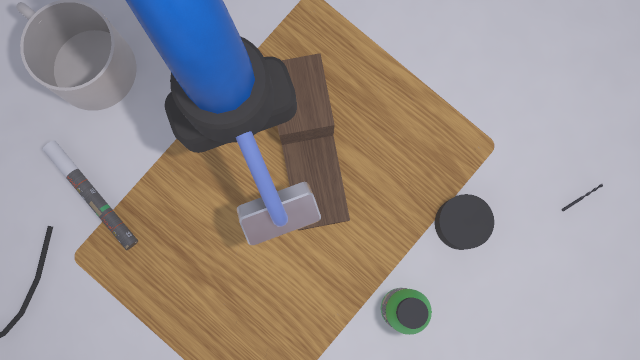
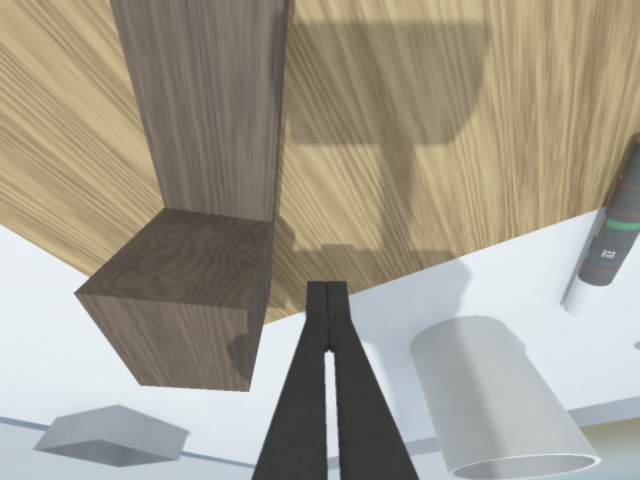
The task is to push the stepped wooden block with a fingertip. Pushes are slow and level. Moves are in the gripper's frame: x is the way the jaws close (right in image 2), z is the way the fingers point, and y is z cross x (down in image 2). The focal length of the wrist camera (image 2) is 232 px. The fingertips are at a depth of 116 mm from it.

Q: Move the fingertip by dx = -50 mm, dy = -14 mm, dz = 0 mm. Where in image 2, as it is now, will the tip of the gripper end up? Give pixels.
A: [219, 265]

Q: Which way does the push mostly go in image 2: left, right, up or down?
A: left

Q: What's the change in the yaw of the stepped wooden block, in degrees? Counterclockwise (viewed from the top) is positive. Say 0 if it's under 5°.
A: 19
